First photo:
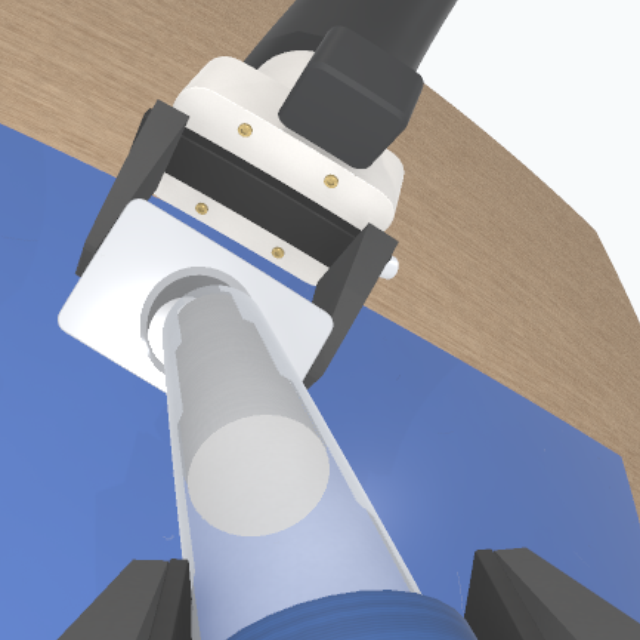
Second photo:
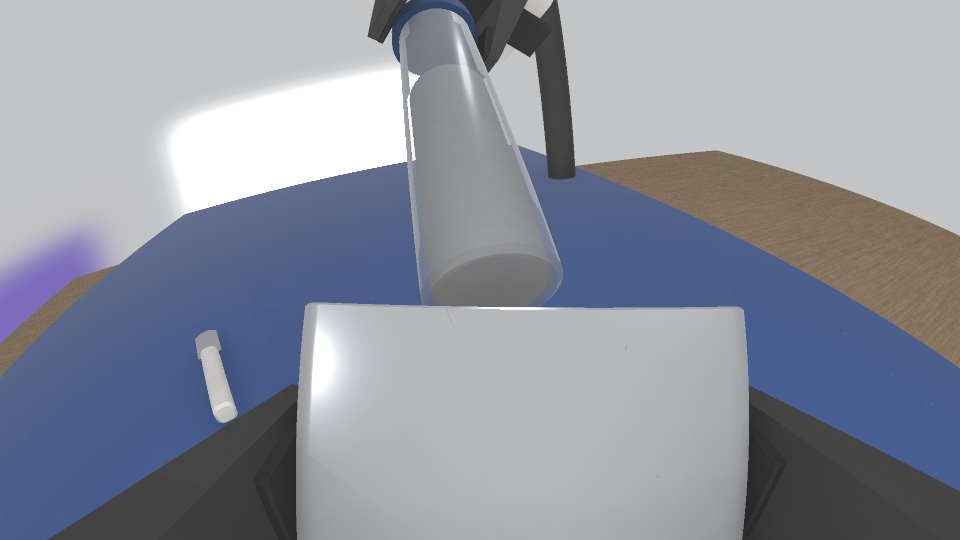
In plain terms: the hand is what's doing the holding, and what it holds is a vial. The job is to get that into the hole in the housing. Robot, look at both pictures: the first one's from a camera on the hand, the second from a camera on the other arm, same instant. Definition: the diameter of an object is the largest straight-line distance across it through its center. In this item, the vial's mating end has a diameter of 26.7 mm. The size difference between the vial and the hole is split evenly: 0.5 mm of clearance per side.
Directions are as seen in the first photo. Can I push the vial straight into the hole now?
No. Tilt the vial's rear end 22 degrees toward the top of the picture, pivoting on its tip. Shift the vial 3.3 mm to the left and 2.7 mm toward the top of the picture. Then slide it straight in.
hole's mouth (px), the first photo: [199, 326]
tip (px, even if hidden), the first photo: [214, 335]
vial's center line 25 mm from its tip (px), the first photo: [226, 373]
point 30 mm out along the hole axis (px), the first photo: [210, 316]
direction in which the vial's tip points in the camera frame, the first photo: [-0.16, -0.38, 0.91]
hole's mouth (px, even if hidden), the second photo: [517, 329]
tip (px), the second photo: [494, 294]
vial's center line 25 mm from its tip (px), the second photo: [472, 198]
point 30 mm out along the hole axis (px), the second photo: [517, 178]
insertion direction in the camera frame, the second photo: [-0.02, 0.96, -0.28]
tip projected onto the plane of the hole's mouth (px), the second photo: [493, 330]
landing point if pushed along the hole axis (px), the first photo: [212, 336]
